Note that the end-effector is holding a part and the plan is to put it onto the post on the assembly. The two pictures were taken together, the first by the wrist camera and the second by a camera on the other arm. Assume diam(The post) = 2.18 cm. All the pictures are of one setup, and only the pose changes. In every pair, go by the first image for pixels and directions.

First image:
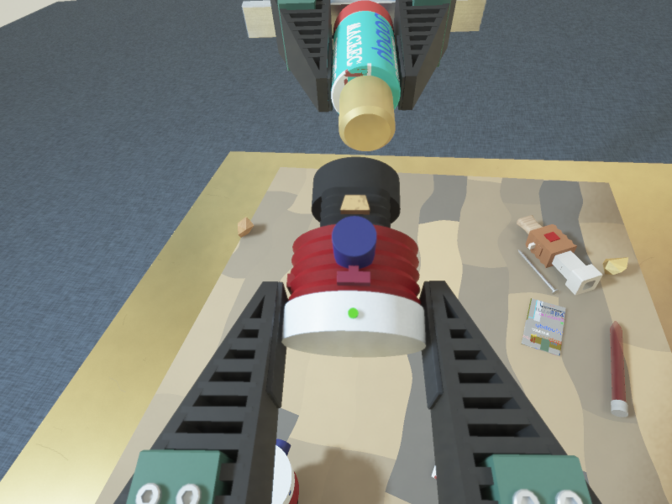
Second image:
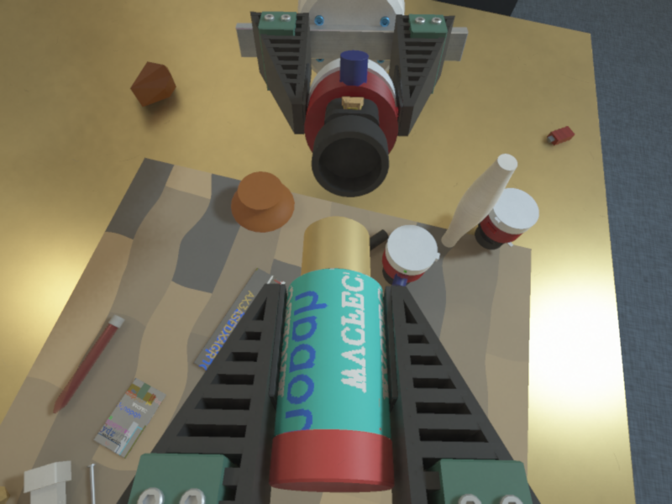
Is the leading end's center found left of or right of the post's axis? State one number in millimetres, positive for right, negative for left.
-4.4
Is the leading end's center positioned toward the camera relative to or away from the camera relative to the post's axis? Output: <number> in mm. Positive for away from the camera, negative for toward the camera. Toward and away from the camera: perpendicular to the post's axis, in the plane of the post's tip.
-3.3
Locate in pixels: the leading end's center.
(356, 182)
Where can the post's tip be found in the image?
(367, 133)
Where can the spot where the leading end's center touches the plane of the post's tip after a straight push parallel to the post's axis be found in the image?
(355, 126)
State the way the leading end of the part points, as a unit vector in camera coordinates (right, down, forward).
[0.04, -0.92, 0.40]
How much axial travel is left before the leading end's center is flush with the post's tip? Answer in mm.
28.9 mm

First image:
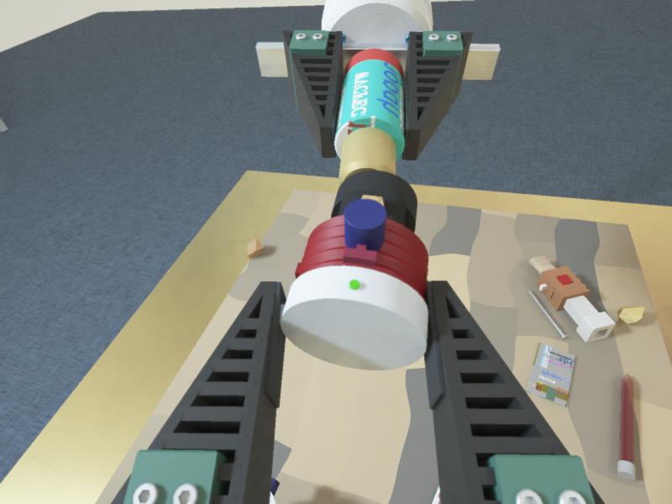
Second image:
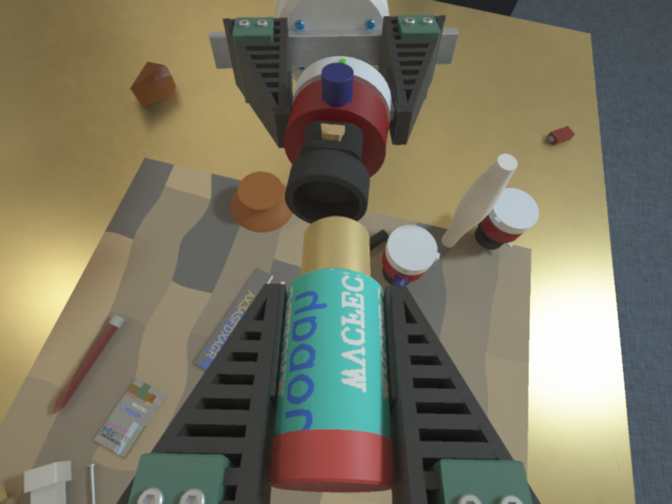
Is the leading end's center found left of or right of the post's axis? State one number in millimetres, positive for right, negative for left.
+3.9
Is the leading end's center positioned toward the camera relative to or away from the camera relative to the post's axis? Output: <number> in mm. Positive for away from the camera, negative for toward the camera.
-2.7
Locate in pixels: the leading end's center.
(376, 201)
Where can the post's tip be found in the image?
(366, 185)
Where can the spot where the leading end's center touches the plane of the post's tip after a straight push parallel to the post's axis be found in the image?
(377, 180)
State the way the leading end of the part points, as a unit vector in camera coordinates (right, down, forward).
[0.19, -0.77, 0.61]
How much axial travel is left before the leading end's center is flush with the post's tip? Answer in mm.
10.7 mm

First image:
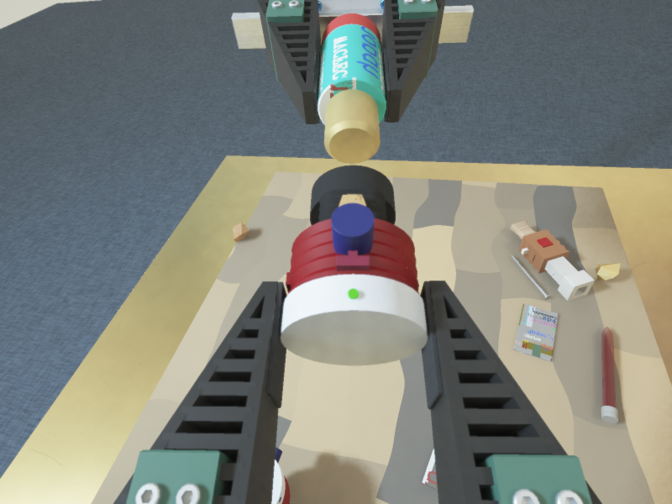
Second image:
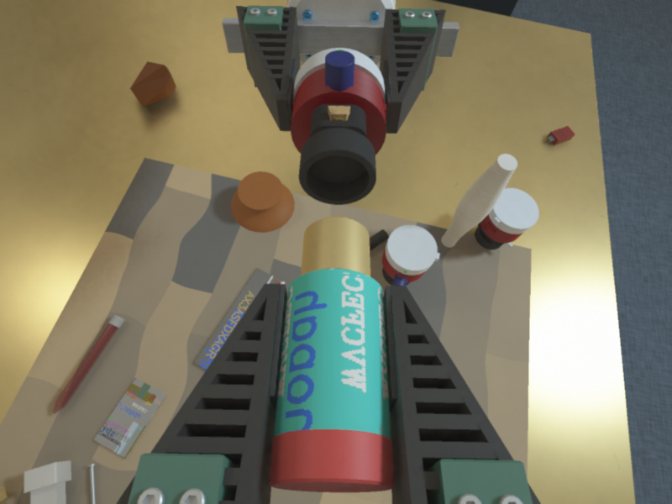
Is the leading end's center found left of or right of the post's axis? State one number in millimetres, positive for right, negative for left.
0.0
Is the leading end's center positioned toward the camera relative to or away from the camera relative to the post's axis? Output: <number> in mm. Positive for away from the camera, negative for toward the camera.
0.0
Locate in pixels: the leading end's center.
(352, 194)
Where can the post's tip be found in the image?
(352, 146)
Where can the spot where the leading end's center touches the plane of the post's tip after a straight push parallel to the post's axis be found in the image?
(352, 146)
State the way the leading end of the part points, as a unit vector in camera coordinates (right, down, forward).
[0.02, -0.83, 0.56]
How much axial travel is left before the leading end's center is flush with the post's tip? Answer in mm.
25.1 mm

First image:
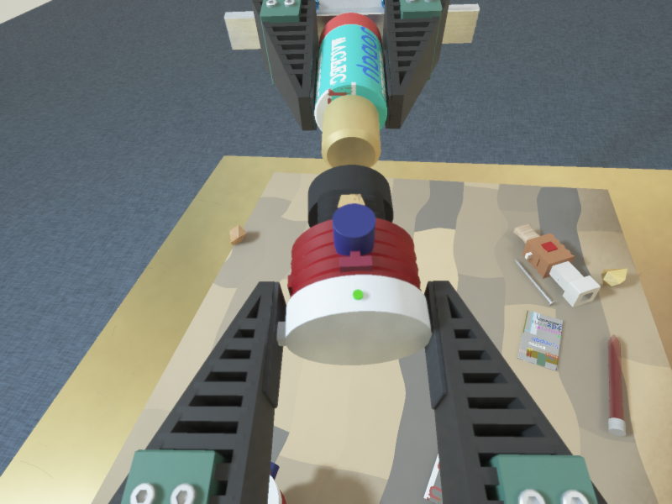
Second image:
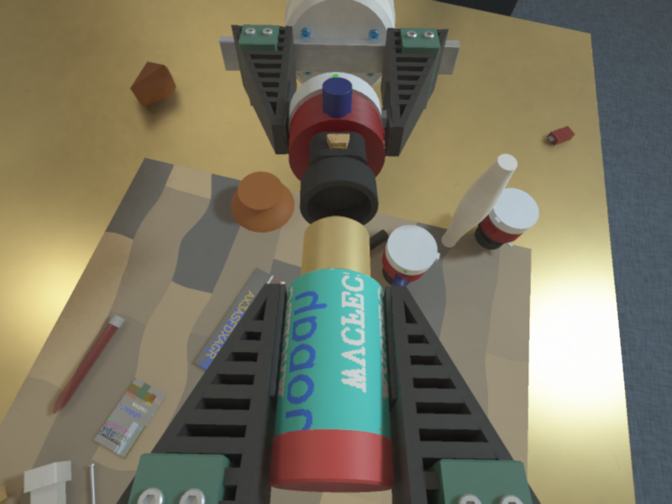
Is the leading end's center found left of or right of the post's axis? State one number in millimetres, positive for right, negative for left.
-0.8
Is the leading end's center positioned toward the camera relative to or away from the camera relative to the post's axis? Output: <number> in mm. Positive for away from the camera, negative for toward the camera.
+4.3
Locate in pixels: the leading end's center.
(349, 194)
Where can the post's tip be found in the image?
(351, 156)
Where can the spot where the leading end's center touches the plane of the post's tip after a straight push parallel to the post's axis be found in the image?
(349, 164)
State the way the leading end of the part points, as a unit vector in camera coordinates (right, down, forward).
[-0.03, -0.83, 0.55]
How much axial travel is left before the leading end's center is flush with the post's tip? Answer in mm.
14.7 mm

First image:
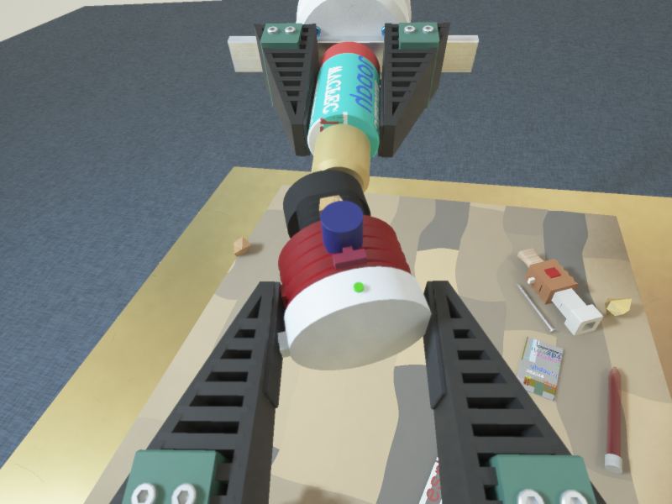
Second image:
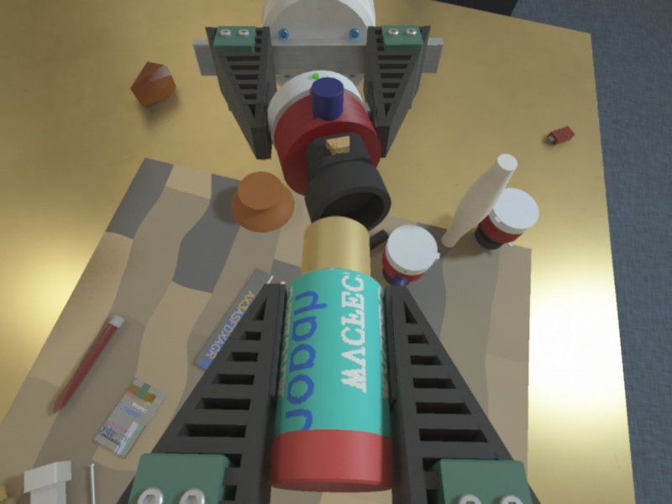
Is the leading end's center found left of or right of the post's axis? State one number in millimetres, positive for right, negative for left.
-5.3
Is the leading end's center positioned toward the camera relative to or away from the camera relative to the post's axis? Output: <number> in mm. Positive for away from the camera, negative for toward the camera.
+0.7
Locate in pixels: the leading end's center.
(323, 201)
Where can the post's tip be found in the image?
(339, 184)
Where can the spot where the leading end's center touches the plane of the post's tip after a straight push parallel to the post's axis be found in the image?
(325, 184)
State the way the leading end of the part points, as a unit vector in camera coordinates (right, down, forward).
[-0.22, -0.77, 0.60]
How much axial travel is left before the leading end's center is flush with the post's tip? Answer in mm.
8.1 mm

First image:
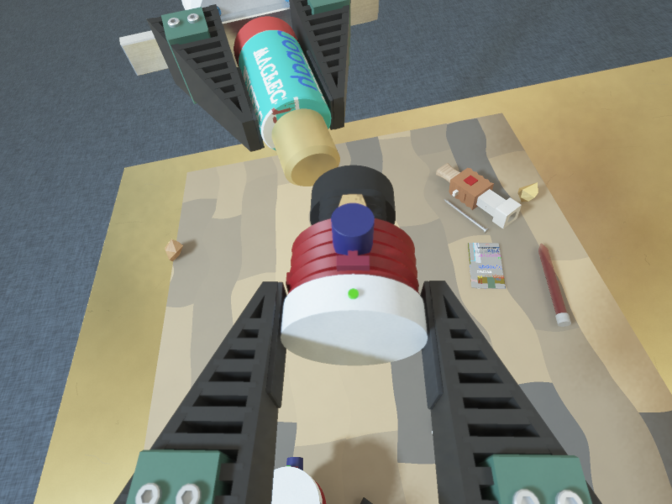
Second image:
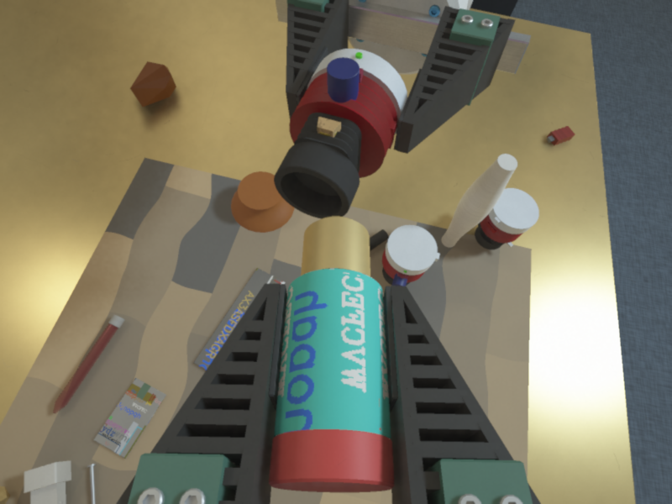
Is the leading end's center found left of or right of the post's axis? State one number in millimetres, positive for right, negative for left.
+9.5
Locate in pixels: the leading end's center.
(352, 194)
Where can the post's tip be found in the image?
(314, 170)
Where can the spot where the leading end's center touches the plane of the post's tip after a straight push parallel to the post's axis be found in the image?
(338, 161)
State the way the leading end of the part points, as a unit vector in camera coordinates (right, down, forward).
[0.02, -0.83, 0.56]
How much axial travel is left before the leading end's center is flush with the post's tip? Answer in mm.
15.8 mm
